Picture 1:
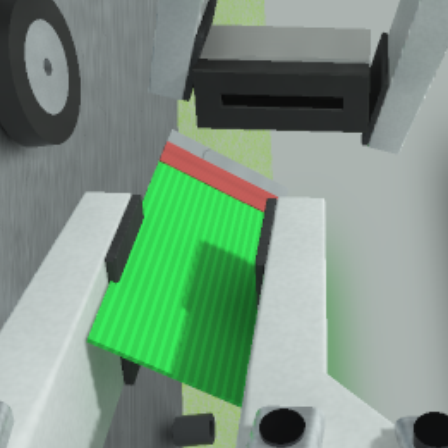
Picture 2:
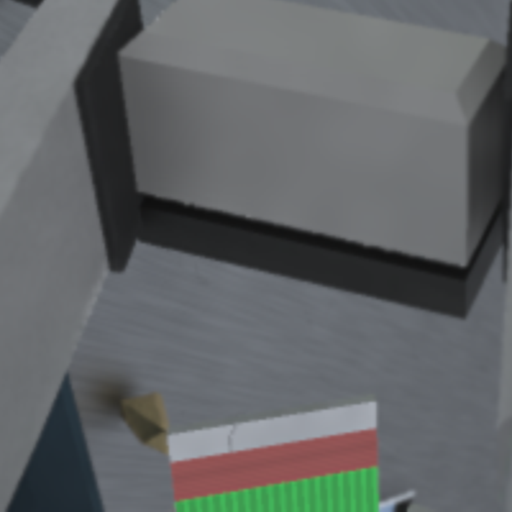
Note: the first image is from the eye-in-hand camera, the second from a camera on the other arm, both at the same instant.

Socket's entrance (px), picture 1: (281, 102)
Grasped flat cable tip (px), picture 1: (229, 161)
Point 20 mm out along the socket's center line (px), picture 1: (271, 155)
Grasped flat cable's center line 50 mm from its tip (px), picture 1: (172, 373)
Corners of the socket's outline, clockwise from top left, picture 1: (221, 95), (342, 98), (342, 109), (221, 106)
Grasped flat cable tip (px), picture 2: (273, 414)
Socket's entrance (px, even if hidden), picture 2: (325, 240)
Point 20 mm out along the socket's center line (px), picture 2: (332, 388)
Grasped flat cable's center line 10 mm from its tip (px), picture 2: (277, 479)
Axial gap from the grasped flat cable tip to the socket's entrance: 24.6 mm
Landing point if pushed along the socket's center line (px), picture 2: (260, 234)
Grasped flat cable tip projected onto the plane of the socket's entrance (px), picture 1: (247, 95)

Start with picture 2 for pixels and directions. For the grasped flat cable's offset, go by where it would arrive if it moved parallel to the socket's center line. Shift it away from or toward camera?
Toward

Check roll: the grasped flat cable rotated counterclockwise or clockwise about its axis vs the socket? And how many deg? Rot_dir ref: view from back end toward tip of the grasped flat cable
Clockwise, 30°

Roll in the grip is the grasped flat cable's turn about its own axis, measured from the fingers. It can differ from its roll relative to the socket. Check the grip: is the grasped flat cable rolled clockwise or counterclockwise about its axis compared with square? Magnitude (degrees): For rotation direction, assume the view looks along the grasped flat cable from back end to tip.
Clockwise, 30°
